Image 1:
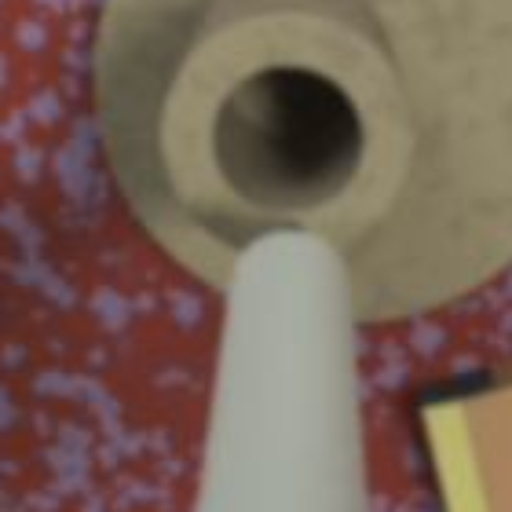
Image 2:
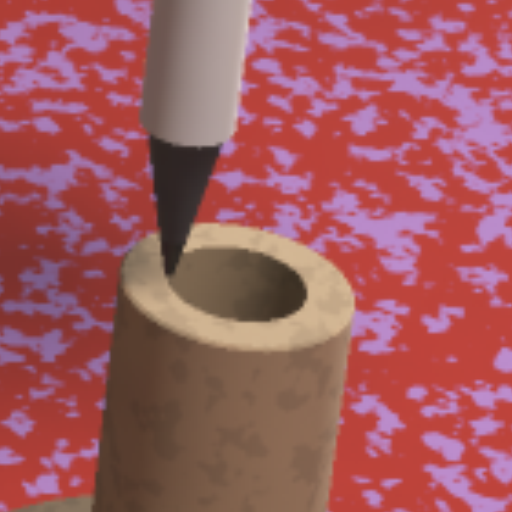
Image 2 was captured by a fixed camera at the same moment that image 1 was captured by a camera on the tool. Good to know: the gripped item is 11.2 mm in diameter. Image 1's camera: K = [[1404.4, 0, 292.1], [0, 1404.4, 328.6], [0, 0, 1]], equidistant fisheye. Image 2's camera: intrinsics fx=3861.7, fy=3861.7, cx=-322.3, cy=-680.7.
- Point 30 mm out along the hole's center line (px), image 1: [283, 219]
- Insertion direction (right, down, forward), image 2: [-0.07, 0.95, 0.30]
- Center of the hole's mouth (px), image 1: [287, 140]
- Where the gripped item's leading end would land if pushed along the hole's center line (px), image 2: [166, 291]
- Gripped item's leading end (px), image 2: [168, 273]
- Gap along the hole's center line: 2.3 mm
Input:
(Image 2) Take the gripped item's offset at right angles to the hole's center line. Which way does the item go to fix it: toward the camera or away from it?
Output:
Away from the camera, 4.3 mm.
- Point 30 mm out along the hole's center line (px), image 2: [265, 57]
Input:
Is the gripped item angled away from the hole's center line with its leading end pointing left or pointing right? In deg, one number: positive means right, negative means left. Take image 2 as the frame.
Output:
0
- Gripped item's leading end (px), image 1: [291, 225]
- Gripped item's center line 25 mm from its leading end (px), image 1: [289, 304]
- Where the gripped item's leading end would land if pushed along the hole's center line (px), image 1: [292, 219]
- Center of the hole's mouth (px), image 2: [237, 283]
